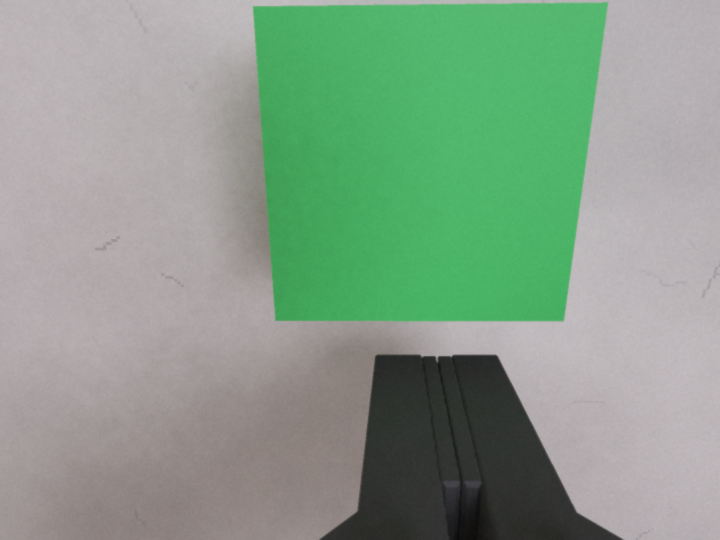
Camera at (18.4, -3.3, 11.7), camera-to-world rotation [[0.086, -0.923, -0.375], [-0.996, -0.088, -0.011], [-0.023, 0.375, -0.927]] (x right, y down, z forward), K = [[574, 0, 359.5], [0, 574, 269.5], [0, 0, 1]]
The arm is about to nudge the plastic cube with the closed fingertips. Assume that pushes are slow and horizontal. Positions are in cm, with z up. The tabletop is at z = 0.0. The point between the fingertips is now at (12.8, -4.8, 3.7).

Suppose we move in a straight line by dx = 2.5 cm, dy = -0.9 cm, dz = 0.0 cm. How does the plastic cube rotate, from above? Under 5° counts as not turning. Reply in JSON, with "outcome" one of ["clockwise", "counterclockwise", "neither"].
{"outcome": "counterclockwise"}
